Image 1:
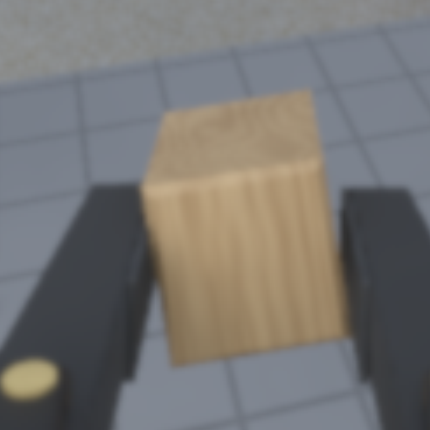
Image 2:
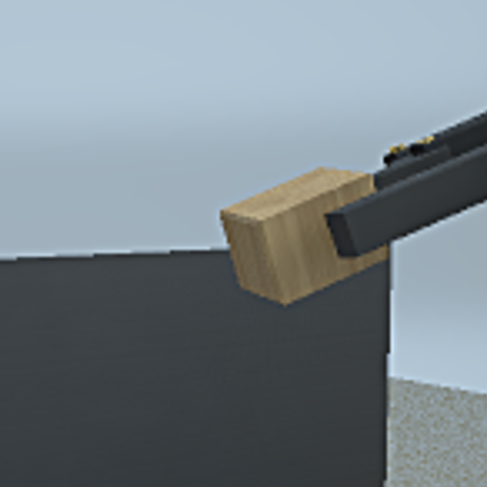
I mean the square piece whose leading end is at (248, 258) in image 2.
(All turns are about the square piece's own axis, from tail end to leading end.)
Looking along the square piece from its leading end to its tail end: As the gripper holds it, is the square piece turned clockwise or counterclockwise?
Clockwise
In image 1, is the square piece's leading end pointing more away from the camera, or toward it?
Away
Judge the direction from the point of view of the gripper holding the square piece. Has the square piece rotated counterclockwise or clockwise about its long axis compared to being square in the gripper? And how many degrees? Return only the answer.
Counterclockwise, 10 degrees
